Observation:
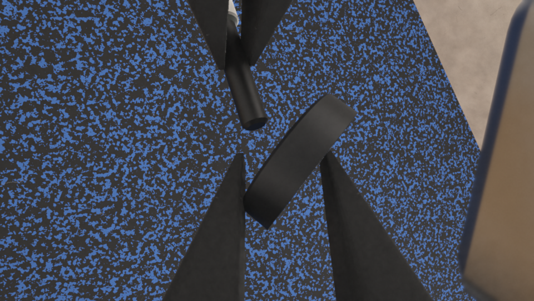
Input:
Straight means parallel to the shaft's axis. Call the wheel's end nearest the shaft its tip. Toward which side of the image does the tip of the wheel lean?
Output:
Left
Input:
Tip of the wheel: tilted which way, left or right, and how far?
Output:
33° to the left
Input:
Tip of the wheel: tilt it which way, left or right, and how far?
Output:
33° to the right
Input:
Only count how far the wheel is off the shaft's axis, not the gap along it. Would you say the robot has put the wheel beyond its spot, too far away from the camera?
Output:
No
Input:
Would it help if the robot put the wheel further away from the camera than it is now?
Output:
Yes
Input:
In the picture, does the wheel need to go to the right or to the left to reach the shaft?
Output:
It needs to go to the left.
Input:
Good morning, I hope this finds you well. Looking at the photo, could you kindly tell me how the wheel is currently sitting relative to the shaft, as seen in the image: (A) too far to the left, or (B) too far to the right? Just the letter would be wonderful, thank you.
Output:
B
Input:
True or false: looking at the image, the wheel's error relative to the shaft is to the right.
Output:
True
